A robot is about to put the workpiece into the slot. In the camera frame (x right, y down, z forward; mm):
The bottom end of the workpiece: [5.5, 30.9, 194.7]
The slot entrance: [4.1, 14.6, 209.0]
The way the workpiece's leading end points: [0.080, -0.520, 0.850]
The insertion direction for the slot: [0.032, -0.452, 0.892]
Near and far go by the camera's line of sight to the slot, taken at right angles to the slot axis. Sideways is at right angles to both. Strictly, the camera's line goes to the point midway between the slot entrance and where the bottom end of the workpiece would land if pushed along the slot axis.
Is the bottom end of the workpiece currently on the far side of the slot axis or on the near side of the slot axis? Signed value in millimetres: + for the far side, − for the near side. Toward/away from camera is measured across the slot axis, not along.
8.1

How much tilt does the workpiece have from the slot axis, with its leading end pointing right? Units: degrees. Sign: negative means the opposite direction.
3

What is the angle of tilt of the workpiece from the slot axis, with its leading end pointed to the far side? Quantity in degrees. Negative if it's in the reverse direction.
-5

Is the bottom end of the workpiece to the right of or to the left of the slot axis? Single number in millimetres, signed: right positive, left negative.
2.0
